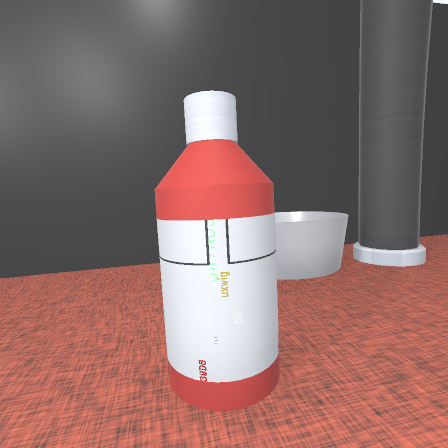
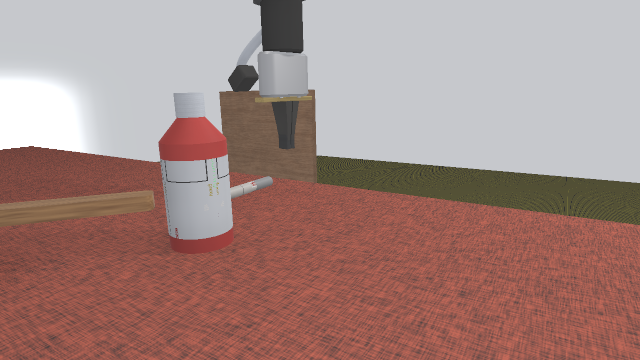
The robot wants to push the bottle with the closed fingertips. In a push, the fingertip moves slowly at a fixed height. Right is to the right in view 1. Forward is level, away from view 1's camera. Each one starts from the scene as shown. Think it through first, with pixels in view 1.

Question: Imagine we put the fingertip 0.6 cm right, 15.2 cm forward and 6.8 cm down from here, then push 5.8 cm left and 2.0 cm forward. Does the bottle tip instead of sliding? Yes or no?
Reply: Center of mass: (218, 265)
Path: (357, 381) to (241, 363)
The push is 0.5 cm up, and the edge of the base is 3.2 cm past the center of mass.
Tipping takes table friction over about 6.4, and most tables have less.
Answer: No

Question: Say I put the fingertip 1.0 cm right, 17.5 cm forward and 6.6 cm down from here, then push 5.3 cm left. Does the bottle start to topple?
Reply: Center of mass: (218, 265)
Path: (345, 353) to (255, 357)
The push is 0.7 cm up, and the edge of the base is 3.2 cm past the center of mass.
Tipping takes table friction over about 4.6, and most tables have less.
Answer: No.
